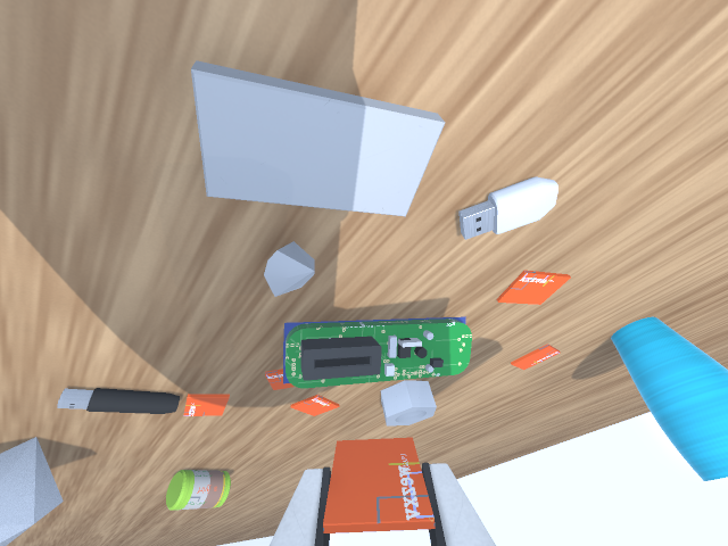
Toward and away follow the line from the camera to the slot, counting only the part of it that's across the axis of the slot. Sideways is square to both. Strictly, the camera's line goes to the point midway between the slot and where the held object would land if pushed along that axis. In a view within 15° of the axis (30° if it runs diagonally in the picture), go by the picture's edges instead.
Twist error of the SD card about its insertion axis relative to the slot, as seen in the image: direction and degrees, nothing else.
counterclockwise 5°
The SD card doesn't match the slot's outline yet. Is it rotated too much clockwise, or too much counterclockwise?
It's rotated too much counterclockwise.
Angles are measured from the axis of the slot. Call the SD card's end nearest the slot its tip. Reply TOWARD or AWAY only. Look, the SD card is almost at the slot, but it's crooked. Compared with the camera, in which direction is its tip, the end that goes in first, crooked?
AWAY
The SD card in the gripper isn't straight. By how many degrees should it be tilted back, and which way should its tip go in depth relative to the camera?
12°, tip toward the camera
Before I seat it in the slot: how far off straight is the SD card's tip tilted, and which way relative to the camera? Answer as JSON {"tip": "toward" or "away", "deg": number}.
{"tip": "away", "deg": 12}
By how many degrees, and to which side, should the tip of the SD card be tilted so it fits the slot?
12° to the left
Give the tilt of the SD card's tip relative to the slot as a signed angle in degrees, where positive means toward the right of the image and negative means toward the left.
+12°
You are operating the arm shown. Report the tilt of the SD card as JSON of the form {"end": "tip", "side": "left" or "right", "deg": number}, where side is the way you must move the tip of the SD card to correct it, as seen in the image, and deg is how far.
{"end": "tip", "side": "left", "deg": 12}
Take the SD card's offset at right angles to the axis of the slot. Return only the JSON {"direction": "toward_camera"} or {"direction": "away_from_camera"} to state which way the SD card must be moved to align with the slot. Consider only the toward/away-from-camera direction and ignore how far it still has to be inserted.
{"direction": "toward_camera"}
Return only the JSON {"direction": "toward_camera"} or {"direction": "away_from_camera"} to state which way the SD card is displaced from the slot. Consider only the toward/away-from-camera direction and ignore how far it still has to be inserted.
{"direction": "away_from_camera"}
